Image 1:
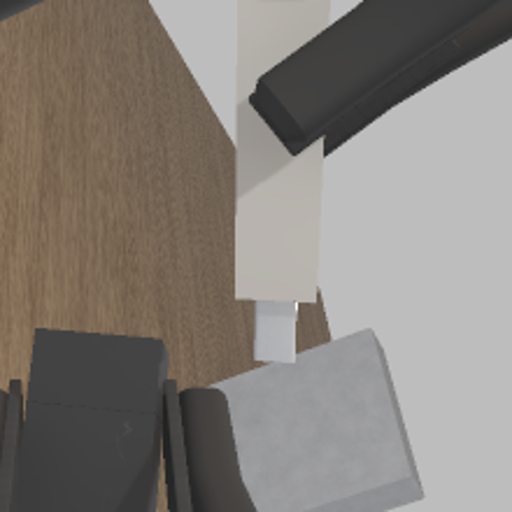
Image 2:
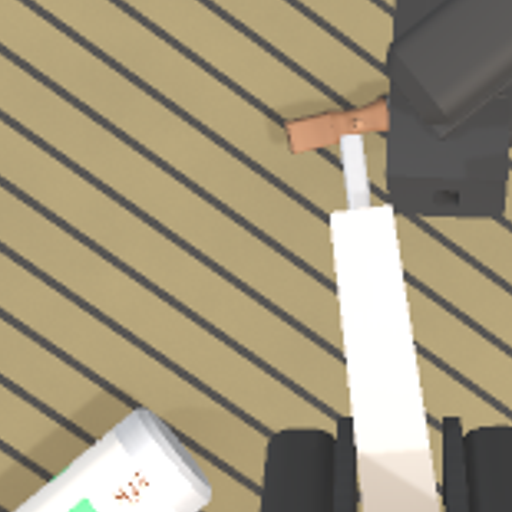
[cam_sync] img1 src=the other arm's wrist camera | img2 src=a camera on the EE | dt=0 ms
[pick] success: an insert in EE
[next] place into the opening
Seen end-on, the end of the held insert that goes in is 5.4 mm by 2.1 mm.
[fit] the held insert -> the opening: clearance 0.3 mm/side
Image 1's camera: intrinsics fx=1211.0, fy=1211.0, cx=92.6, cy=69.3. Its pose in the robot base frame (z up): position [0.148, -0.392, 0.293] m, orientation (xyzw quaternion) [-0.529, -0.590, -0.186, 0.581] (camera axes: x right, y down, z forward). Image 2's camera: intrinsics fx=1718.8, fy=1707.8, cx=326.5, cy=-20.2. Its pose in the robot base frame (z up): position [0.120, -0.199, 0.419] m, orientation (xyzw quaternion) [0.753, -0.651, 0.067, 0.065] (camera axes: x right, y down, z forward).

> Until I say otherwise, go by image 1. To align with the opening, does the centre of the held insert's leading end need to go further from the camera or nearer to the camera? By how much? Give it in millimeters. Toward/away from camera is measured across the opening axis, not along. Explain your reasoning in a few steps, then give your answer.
Image 1: tip at [274, 361], opening at [104, 341]
Image 2: tip at [351, 142], opening at [446, 198]
Let g be the gap along the axis, d the offset away from image 1's camera, and s the offset to the right in image 1
s ≈ 22.2 mm
In image 1 it looks -0.2 mm out along the axis: 0.99 g - 0.15 d + 0.01 s = -0.2
In image 2 it looks -9.3 mm across the axis (right is positive): -1.0 d - 0.08 s = -9.3
Solving: g = 0.7 mm, d = 7.5 mm
So: 7.5 mm nearer

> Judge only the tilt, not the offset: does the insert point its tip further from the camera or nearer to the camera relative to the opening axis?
Further

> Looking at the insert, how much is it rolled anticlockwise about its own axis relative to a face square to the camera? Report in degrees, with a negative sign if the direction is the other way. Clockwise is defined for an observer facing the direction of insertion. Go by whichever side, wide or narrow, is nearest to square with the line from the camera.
-1

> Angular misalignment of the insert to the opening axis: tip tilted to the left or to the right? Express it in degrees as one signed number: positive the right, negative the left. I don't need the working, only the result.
+2

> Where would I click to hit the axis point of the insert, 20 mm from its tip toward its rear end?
[278, 210]

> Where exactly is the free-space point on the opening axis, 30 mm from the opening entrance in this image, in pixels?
[126, 121]

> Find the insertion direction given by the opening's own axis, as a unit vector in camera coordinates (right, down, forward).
[-0.11, 0.93, -0.36]

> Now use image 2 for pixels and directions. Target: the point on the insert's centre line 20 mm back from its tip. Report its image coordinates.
[379, 350]

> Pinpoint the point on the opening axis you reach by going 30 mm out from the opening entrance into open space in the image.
[434, 486]

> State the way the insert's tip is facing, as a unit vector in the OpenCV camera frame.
[-0.12, -0.92, 0.36]

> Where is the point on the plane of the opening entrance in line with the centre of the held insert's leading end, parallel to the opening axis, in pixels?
[351, 135]

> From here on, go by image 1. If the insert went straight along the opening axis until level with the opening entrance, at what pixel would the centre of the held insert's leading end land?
[274, 367]
